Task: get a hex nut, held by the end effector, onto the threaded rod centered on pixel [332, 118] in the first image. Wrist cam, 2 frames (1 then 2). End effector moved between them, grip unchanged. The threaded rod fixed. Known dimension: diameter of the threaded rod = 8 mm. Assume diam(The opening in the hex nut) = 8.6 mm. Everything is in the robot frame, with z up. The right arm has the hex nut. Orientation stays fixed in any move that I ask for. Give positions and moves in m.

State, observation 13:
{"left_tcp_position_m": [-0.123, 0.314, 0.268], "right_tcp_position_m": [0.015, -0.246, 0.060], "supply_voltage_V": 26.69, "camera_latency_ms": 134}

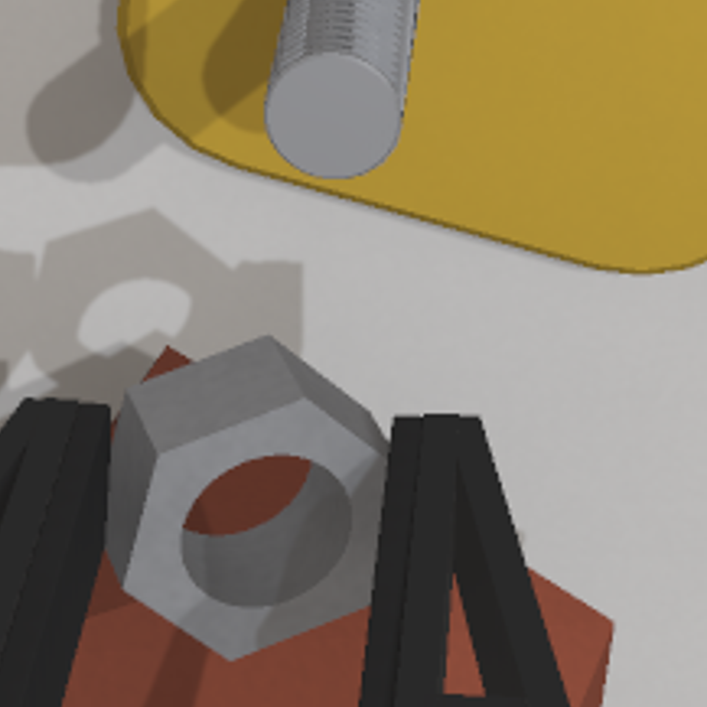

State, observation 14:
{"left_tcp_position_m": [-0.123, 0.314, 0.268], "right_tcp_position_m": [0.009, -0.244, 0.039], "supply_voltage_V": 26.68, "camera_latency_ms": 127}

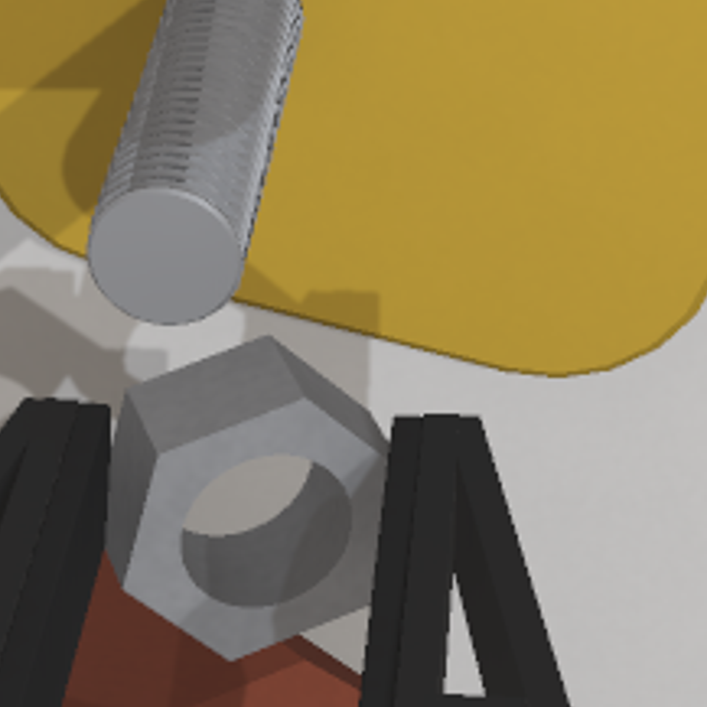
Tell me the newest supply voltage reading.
26.68 V
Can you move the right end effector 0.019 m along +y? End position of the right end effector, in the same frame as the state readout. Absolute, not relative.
[0.009, -0.225, 0.039]
